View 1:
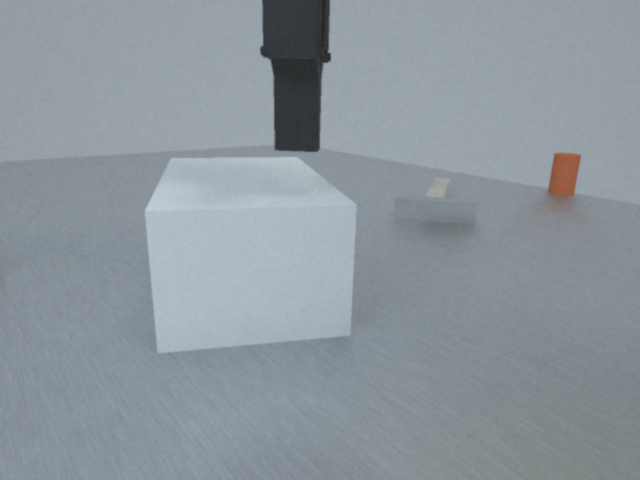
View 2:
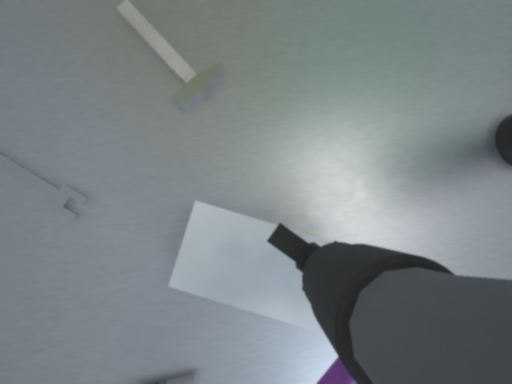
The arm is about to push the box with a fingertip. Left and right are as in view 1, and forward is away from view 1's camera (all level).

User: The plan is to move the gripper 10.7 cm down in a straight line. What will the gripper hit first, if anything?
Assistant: The box
